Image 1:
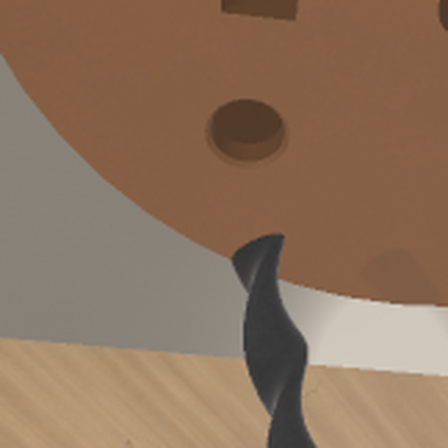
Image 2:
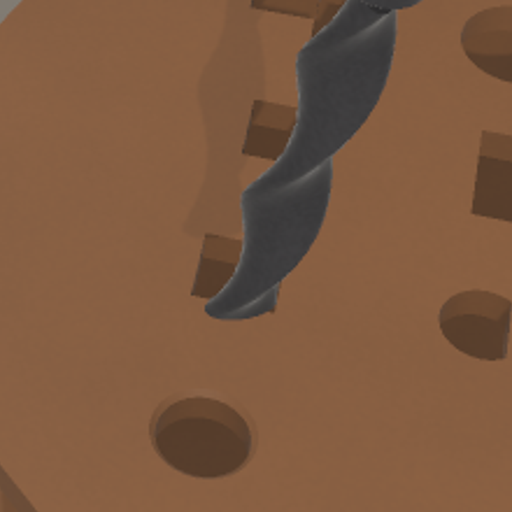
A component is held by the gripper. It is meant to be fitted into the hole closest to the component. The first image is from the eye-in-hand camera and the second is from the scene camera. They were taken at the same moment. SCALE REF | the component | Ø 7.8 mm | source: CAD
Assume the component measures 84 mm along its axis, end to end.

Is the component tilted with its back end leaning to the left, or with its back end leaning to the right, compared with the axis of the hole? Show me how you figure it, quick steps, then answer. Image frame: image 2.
Leading end at [241, 304]
30 mm back along its center line: [325, 106]
If it were straight, that would be at [273, 92]
The difference has a component of 53.0 px to the right
At about 11.69 px/mm, that's 53.0 / 11.69 = 4.5 mm
Its back end leans asin(4.5 / 30) = 9° that way, so its leading end points to the left
Answer: Right
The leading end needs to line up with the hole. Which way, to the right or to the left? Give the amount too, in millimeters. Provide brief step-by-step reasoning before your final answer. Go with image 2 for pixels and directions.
Leading end at [241, 304], hole at [203, 432]
Gap along the axis ≈ 21.9 mm
Pushed straight in, it lands at [221, 433]
Its miss has a component of 17.3 px to the right
Scale that way ≈ 9.77 px/mm
Offset = 17.3 / 9.77 = 1.8 mm
Answer: Left, 1.8 mm
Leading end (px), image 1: [257, 249]
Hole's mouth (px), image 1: [247, 134]
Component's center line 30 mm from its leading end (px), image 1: [292, 436]
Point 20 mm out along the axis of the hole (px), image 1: [244, 240]
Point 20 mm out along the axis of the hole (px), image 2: [220, 315]
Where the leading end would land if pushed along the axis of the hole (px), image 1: [260, 133]
